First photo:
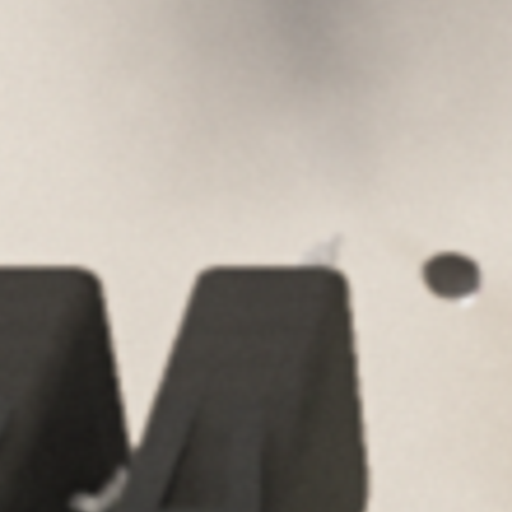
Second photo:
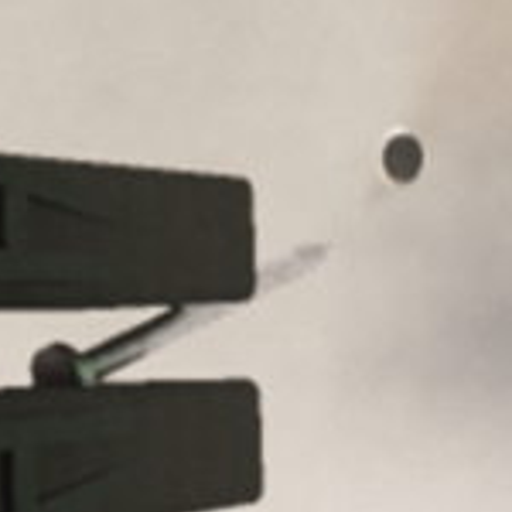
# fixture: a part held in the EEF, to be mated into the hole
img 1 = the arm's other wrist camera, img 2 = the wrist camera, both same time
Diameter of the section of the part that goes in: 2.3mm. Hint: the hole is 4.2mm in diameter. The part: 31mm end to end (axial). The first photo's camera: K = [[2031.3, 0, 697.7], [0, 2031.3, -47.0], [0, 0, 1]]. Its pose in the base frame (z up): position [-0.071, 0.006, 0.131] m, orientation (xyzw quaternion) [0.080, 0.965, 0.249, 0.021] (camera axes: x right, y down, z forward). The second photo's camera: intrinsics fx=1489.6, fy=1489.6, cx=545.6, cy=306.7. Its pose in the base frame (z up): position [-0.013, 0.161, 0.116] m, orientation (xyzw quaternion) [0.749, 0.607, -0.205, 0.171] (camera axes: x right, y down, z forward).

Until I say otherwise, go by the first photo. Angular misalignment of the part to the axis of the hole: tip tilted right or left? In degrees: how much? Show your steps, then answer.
Tip at (343, 232)
20 mm back along its center line: (185, 419)
If it were straight, that would be at (291, 435)
The difference has a component of 109.4 px left
At about 17.0 px/mm, that's 109.4 / 17.0 = 6.4 mm
Its rear end leans asin(6.4 / 20) = 19° that way, so its tip points right
=> 19° right

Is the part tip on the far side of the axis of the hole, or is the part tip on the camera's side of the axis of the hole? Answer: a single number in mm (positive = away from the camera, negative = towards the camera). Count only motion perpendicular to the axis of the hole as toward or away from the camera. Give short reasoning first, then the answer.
The first photo: tip at (343, 232), hole at (451, 279)
The second photo: tip at (334, 243), hole at (399, 157)
Let g be the gap along the axis, d the offset away from the first photo's camera, and s the offset to the right in the first photo
s ≈ -8.0 mm
In the first photo it looks -2.0 mm out along the axis: 0.62 g + 0.78 d + 0.03 s = -2.0
In the second photo it looks 4.5 mm out along the axis: 0.6 g - 0.8 d - 0.03 s = 4.5
Solving: g = 2.0 mm, d = -3.8 mm
=> -3.8
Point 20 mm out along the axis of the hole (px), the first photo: (417, 482)
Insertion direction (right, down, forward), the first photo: [0.00, -0.48, 0.88]
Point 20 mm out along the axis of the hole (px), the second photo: (231, 135)
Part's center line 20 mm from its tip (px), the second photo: (168, 327)
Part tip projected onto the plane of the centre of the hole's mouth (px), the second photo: (349, 244)
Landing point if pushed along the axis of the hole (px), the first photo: (347, 215)
